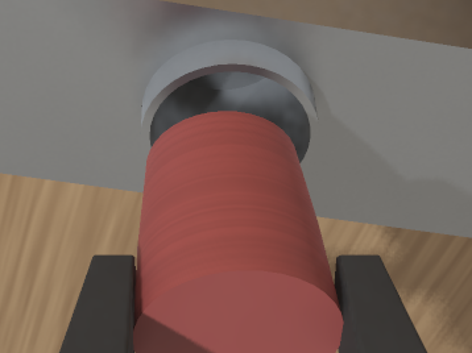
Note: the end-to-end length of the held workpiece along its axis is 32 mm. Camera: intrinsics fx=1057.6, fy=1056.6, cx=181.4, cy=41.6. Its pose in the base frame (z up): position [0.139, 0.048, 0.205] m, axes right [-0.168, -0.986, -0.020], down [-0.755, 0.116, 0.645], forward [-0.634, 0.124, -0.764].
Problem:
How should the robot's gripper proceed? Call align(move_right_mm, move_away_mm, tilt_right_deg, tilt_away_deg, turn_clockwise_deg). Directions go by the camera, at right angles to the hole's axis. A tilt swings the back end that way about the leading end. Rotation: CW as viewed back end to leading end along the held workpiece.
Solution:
align(1.6, 4.0, -2, -6, 0)
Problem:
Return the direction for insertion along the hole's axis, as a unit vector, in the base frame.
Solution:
[-0.10, 0.04, -0.99]
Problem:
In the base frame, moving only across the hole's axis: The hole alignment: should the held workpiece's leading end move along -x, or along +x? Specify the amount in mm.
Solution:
-x, 4 mm
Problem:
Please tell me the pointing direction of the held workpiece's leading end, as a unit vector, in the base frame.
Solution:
[0.00, 0.06, -1.00]
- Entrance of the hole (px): [230, 136]
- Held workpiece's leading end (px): [221, 166]
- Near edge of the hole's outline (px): [226, 71]
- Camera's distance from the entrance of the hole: 18.2 cm
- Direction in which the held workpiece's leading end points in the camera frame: [-0.04, -0.63, 0.77]
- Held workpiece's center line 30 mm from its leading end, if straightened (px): [228, 311]
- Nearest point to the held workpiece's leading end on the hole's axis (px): [232, 184]
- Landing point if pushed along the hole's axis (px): [219, 119]
